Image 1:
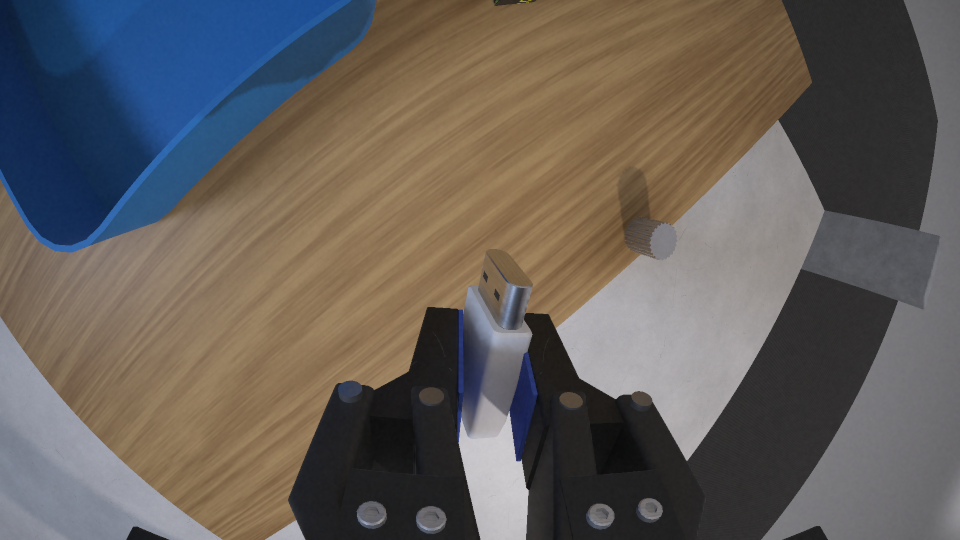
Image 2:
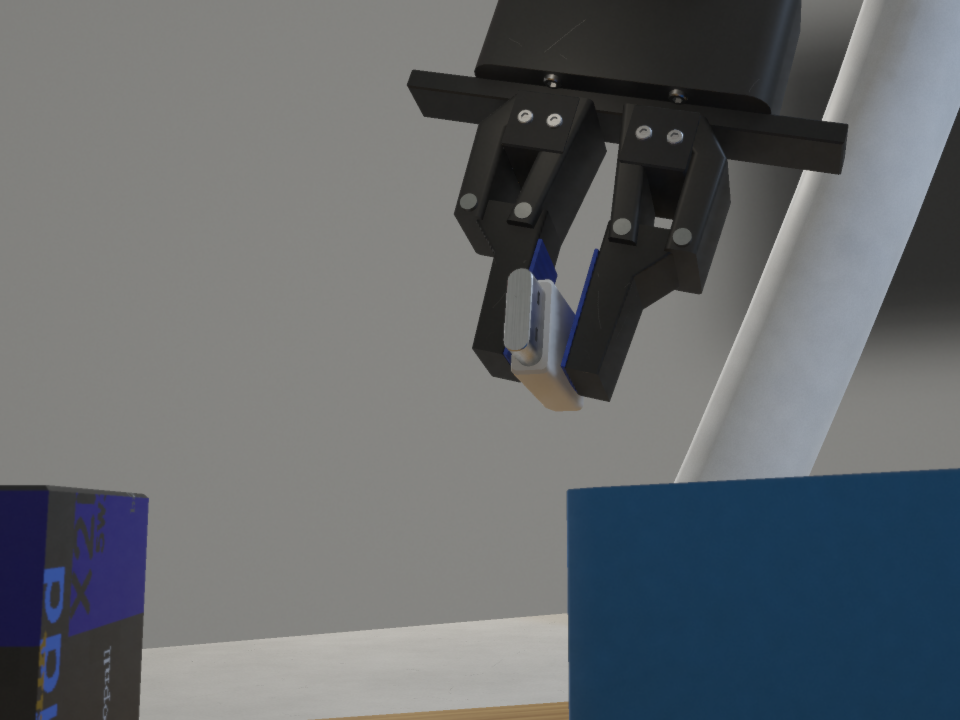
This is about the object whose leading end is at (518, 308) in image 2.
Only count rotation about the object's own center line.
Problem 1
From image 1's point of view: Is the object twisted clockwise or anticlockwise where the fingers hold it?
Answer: anticlockwise

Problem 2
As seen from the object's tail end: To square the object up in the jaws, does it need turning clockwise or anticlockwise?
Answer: anticlockwise

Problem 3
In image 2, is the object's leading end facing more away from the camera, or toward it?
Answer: toward
